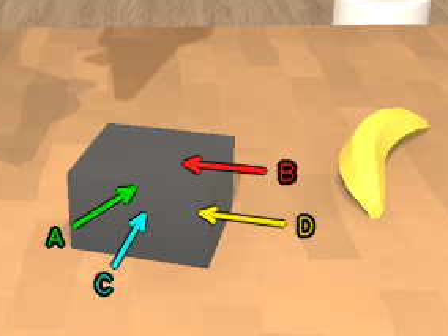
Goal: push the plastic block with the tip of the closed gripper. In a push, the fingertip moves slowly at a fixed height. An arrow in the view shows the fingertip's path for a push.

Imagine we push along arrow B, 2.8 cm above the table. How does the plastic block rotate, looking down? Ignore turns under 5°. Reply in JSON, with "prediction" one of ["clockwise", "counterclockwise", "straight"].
{"prediction": "counterclockwise"}
